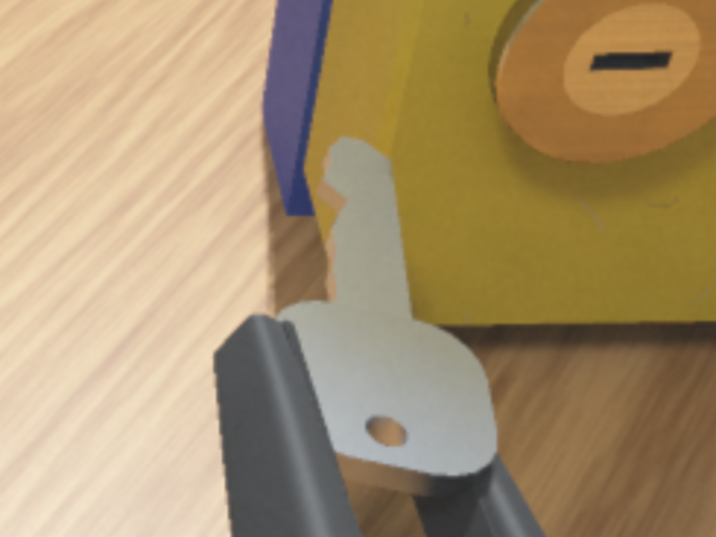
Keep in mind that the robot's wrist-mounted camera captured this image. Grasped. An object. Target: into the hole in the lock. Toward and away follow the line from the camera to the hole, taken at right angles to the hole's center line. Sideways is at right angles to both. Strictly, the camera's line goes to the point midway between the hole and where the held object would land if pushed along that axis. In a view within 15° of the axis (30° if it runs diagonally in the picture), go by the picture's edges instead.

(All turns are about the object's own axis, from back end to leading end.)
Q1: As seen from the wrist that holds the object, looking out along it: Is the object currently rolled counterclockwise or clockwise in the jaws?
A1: Counterclockwise

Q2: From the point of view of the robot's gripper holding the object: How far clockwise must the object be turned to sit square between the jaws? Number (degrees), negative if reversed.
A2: 21.5

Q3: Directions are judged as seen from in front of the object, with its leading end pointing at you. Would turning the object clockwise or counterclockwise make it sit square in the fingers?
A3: Counterclockwise
